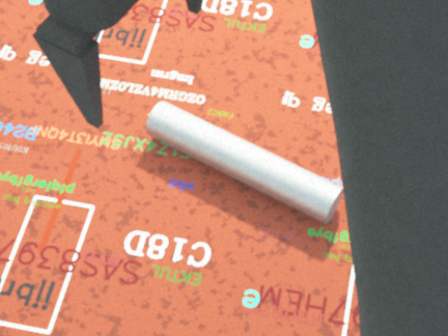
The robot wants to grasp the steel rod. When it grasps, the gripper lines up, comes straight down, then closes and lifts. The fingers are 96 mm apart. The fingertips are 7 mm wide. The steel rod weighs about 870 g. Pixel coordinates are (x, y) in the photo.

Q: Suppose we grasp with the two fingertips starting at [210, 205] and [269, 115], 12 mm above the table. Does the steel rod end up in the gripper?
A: Yes
